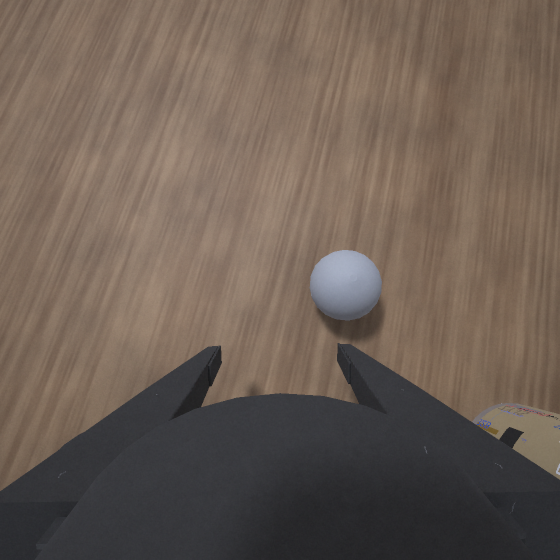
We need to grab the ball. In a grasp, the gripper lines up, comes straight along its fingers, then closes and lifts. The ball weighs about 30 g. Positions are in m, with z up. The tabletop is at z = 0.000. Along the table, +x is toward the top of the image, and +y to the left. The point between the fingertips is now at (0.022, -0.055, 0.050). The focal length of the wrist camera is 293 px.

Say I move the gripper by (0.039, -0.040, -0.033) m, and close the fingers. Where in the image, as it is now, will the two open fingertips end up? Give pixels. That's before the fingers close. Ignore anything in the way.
(292, 291) and (384, 290)

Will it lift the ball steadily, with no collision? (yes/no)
yes

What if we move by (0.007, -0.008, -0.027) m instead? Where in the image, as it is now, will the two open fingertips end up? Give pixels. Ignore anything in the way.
(243, 340) and (340, 338)

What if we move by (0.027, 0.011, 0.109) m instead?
(57, 234) and (381, 229)

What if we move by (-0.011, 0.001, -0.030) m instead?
(227, 370) and (326, 368)

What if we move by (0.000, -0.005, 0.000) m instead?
(230, 354) and (345, 352)

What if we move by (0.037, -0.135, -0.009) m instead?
(455, 288) and (559, 287)

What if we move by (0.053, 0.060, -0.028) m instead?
(142, 270) and (236, 268)
